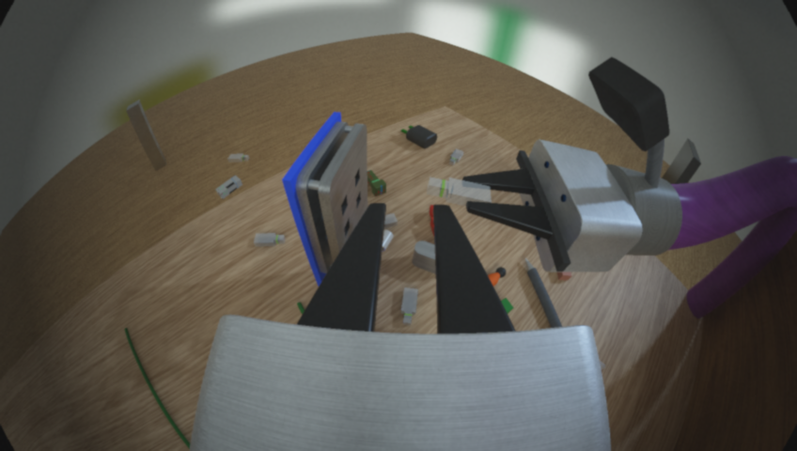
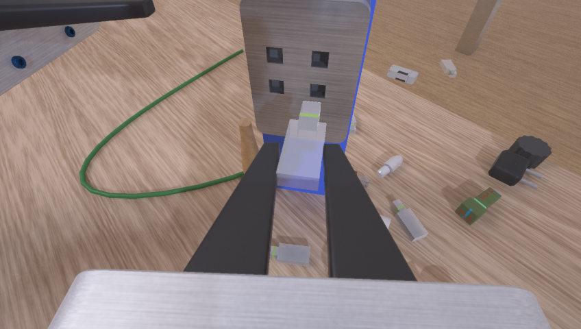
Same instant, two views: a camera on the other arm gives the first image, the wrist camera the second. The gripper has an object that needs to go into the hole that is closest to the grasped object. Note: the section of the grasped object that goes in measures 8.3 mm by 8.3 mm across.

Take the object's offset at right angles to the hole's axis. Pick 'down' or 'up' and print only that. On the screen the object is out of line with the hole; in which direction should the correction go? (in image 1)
down
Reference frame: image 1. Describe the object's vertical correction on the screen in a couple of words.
Move it down
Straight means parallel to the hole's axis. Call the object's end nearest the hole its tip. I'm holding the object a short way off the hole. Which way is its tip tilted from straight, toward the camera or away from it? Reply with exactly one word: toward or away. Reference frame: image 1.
toward
